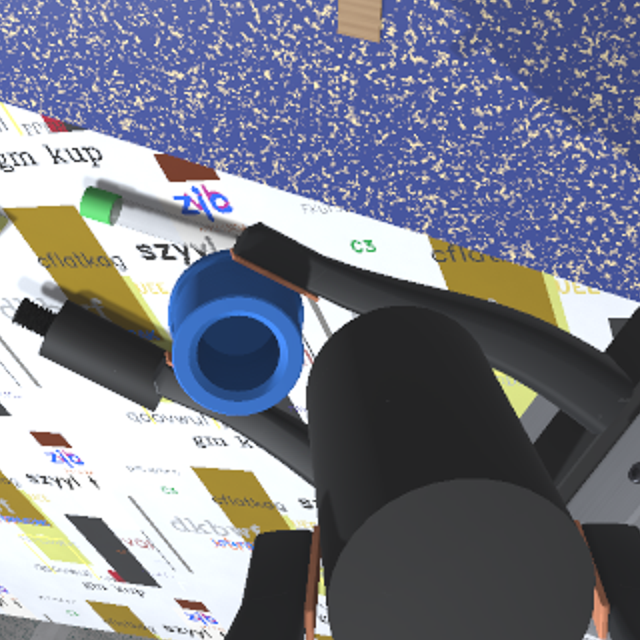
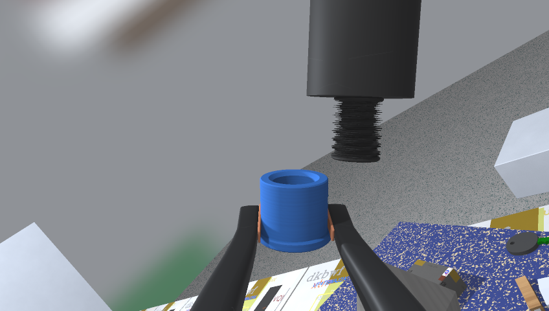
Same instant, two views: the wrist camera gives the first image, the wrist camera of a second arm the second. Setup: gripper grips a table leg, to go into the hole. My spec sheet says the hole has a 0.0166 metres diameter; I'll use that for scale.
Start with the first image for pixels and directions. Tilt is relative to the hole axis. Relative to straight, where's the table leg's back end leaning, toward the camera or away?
It's leaning toward the camera.

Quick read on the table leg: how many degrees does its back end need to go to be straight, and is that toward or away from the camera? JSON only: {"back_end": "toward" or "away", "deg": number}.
{"back_end": "away", "deg": 4.6}

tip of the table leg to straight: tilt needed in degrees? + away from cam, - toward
-4.6°

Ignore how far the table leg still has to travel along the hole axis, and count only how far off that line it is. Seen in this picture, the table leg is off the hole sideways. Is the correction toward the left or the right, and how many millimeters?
Toward the left, 28.4 mm

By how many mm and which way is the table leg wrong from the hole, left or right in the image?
28.4 mm right
